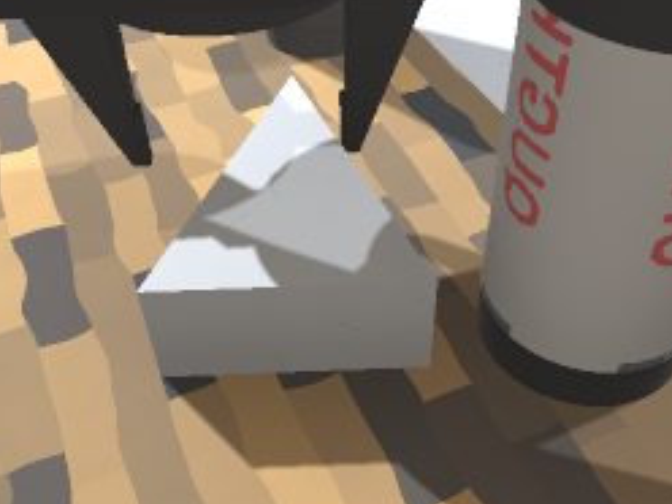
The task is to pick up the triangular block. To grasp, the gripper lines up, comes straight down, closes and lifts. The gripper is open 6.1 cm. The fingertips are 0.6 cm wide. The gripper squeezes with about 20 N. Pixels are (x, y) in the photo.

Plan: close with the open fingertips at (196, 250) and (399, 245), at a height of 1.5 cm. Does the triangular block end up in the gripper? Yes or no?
Yes
